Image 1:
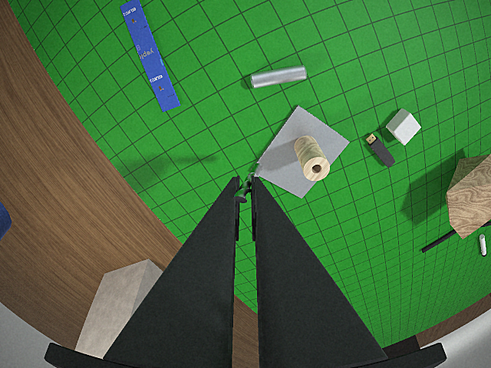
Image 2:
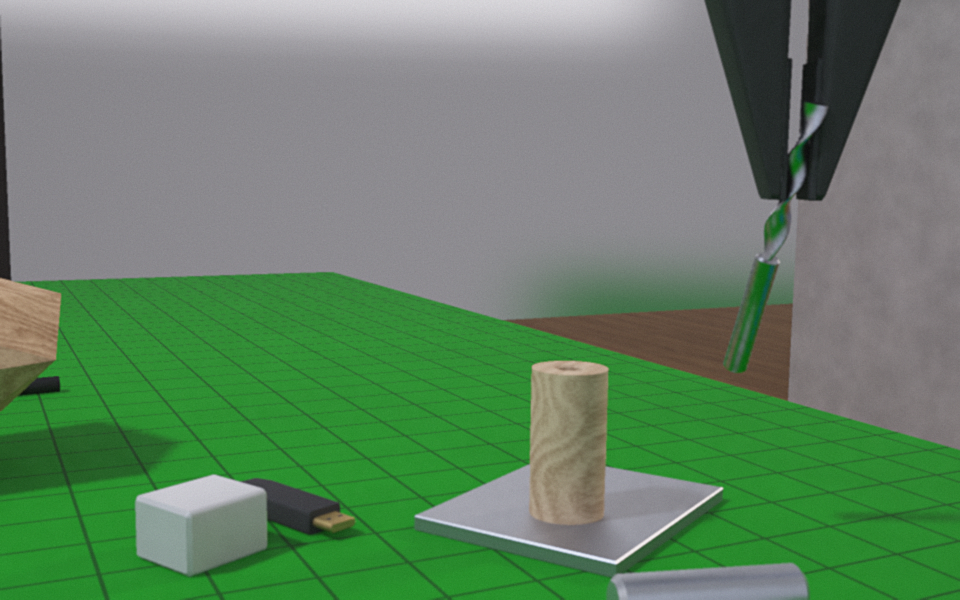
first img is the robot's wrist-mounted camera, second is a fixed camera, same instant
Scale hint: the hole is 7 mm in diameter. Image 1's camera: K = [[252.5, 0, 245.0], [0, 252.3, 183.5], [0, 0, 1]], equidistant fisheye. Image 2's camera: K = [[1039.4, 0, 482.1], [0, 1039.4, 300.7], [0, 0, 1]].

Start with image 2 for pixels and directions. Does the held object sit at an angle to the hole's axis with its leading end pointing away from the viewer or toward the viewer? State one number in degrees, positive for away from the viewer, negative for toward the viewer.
+17.0
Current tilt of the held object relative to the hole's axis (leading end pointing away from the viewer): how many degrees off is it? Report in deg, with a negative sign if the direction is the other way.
+17.0
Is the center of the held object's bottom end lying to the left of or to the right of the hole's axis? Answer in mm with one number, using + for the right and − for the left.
+41
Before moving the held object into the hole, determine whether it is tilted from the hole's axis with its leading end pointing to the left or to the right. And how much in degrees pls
11.4 degrees left
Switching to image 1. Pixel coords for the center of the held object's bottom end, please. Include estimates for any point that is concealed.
(258, 167)
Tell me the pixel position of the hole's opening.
(316, 169)
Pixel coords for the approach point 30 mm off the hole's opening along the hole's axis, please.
(328, 194)
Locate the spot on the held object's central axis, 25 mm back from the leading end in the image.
(253, 175)
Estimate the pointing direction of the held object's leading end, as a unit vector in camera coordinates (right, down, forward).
[0.16, -0.26, 0.95]
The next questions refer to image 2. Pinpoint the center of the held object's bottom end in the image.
(734, 368)
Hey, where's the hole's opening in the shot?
(570, 367)
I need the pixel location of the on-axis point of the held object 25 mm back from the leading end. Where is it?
(761, 278)
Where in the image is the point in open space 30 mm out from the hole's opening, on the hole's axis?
(572, 250)
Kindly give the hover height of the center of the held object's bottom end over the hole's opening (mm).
1
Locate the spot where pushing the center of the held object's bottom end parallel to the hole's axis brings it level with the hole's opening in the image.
(734, 372)
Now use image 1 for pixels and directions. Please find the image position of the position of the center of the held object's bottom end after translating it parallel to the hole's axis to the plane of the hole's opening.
(258, 166)
